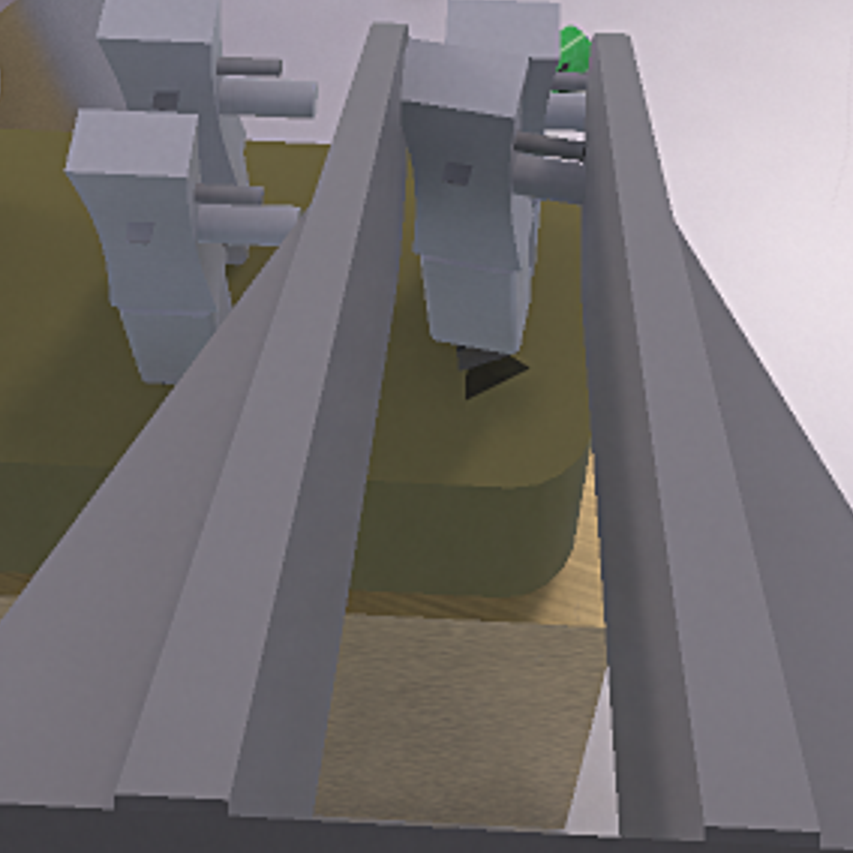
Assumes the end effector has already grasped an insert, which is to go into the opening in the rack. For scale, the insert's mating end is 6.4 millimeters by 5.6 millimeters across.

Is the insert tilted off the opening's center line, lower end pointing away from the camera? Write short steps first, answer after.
If it were straight, the insert would be seen about 24° from end-on
It's seen about 26° from end-on
Its rear end leans 26 - 24 = 2° away from the camera, so its lower end points toward the camera
Final answer: no
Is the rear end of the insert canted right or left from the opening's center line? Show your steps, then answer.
Lower end at (483, 346)
30 mm back along its center line: (470, 194)
If it were straight, that would be at (489, 203)
The difference has a component of 18.8 px left
At about 11.15 px/mm, that's 18.8 / 11.15 = 1.7 mm
Its rear end leans asin(1.7 / 30) = 3° that way, so its lower end points right
Final answer: left
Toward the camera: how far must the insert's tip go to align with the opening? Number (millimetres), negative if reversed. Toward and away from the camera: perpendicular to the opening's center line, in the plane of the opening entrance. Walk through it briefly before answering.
Lower end at (483, 346), opening at (488, 366)
Gap along the axis ≈ 0.8 mm
Pushed straight in, it lands at (483, 349)
Its miss has a component of 15.8 px away from the camera
Scale that way ≈ 9.26 px/mm
Offset = 15.8 / 9.26 = 1.7 mm
Final answer: +1.7
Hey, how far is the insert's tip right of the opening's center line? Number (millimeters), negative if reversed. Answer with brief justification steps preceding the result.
Lower end at (483, 346), opening at (488, 366)
Gap along the axis ≈ 0.8 mm
Pushed straight in, it lands at (483, 349)
Its miss has a component of 5.6 px left
Scale that way ≈ 9.7 px/mm
Offset = 5.6 / 9.7 = 0.6 mm
Final answer: -0.6
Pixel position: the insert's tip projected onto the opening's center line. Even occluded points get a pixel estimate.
(488, 362)
